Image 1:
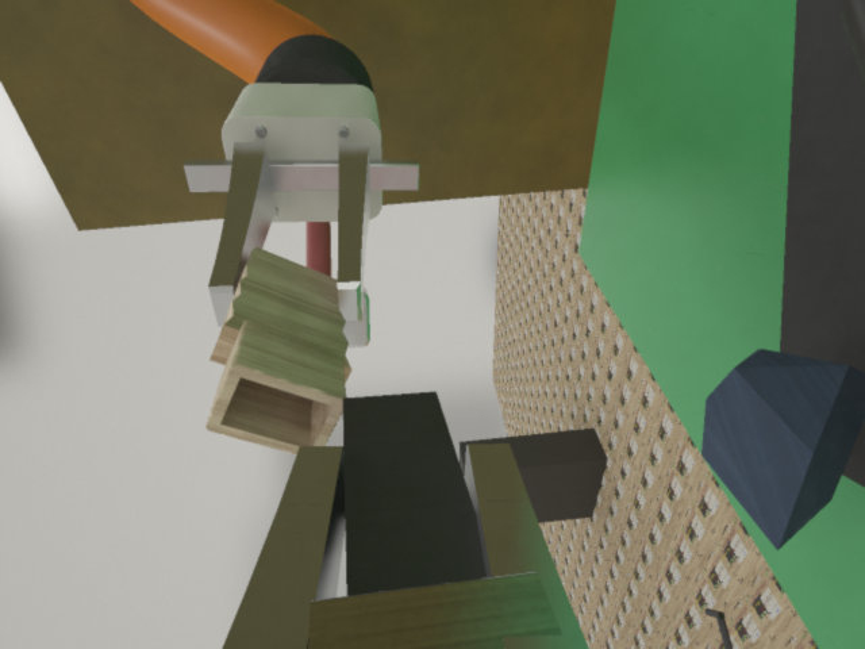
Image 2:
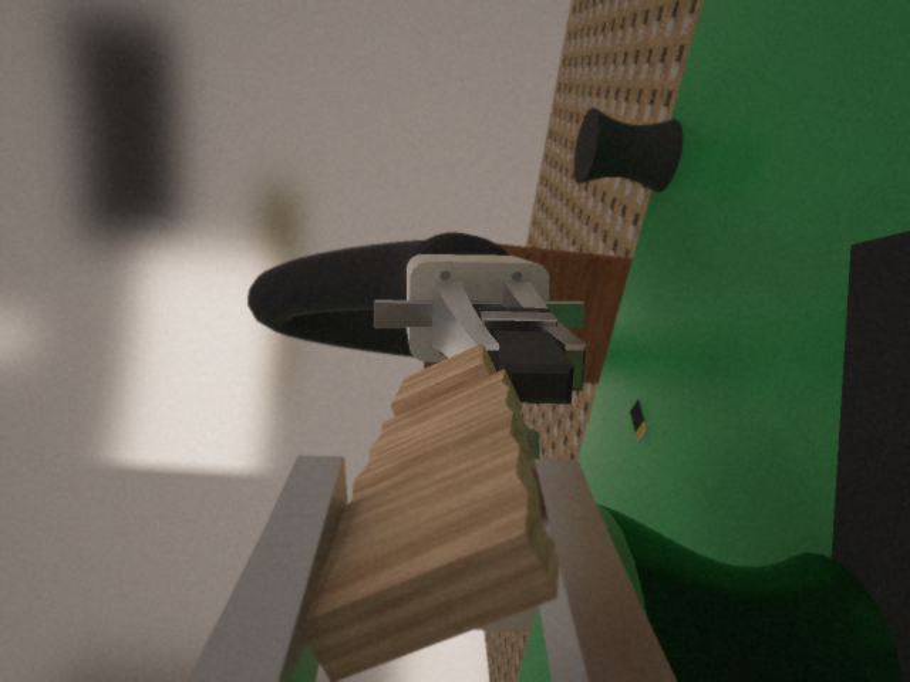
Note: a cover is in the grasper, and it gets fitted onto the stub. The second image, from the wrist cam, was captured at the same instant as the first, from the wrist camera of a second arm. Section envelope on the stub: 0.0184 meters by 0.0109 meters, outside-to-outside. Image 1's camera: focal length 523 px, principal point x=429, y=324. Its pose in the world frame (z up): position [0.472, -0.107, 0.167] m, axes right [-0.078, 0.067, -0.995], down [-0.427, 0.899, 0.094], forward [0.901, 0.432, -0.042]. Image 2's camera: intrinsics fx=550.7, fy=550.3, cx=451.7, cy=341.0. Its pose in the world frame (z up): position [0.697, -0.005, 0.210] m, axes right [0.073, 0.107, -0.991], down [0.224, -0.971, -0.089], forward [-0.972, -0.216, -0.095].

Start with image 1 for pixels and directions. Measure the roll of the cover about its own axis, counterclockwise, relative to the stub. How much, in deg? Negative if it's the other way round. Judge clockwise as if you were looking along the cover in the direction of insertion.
27
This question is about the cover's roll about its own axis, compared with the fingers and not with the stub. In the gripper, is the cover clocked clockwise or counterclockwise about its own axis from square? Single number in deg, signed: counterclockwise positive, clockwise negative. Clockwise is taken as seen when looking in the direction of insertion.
27
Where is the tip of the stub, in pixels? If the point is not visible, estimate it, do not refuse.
x=389, y=412
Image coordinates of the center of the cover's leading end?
x=277, y=415
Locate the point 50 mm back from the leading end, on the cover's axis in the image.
x=288, y=314
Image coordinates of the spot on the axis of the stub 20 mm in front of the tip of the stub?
x=381, y=364
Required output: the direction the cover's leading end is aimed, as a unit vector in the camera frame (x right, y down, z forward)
[0.20, 0.41, -0.89]
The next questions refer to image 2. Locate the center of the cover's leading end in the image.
x=454, y=387
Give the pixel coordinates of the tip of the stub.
x=539, y=386
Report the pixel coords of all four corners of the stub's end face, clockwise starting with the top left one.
x=512, y=372, x=567, y=373, x=565, y=399, x=511, y=397
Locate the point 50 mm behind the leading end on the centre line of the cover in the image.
x=443, y=472
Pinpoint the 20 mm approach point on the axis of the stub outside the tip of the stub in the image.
x=551, y=412
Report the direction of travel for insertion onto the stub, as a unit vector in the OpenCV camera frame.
[0.01, -0.22, 0.98]
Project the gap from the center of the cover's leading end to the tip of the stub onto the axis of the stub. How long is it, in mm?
1 mm
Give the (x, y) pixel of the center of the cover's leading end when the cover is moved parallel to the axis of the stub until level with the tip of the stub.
x=454, y=387
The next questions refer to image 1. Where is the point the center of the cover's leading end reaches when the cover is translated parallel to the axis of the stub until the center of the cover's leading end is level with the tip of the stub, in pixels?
x=277, y=417
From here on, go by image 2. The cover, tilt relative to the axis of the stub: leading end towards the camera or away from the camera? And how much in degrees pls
away, 1 degree
